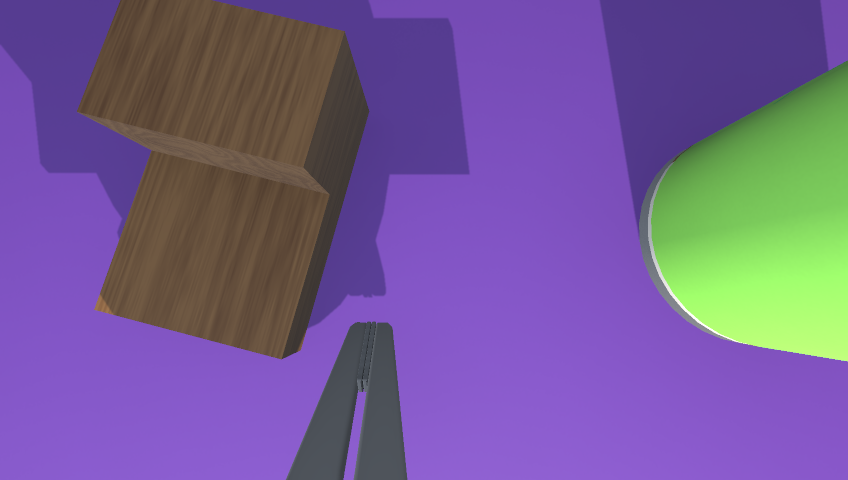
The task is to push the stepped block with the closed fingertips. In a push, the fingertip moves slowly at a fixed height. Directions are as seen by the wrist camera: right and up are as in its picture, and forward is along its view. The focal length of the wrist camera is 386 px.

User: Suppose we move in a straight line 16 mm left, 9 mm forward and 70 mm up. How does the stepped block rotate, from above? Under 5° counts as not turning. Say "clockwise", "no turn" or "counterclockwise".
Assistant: counterclockwise

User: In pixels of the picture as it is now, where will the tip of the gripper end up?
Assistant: (325, 94)

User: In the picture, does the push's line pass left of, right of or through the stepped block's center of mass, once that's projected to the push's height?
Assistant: Right of it
